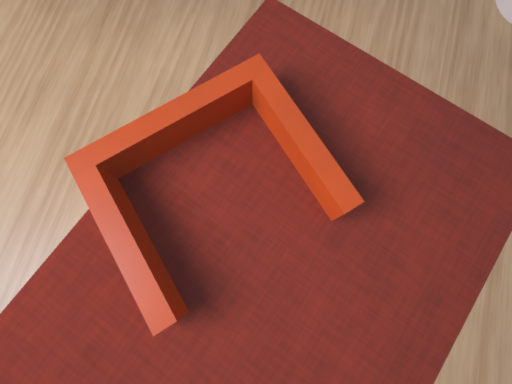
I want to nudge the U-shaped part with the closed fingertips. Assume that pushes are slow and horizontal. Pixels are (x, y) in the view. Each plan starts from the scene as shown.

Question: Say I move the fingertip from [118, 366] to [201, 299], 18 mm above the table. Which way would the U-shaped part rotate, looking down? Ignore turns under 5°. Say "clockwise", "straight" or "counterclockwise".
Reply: counterclockwise

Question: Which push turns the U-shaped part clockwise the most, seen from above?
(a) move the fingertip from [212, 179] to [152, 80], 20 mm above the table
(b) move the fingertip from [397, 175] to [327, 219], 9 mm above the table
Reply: (b)

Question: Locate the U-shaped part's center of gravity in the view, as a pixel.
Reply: [202, 164]

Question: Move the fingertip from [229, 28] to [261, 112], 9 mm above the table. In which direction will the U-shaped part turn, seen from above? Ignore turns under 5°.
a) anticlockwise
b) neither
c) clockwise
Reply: c

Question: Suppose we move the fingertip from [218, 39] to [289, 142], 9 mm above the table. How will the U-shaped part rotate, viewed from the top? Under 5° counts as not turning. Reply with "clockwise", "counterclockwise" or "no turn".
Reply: clockwise

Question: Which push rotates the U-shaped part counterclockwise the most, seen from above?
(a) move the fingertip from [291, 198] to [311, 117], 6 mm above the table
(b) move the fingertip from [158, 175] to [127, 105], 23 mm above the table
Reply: (a)

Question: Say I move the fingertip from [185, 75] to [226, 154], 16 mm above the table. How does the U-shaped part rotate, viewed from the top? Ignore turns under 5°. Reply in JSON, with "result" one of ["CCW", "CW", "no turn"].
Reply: {"result": "CW"}

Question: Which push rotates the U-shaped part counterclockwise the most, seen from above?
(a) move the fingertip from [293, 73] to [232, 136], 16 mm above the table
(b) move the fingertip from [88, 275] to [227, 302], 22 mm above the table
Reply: (b)

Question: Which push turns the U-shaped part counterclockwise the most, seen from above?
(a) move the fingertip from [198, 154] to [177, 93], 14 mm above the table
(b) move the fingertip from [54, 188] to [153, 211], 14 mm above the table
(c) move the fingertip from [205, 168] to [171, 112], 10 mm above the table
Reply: (b)

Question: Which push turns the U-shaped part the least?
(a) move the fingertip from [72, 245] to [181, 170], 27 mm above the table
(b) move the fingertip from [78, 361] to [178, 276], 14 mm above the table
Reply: (a)
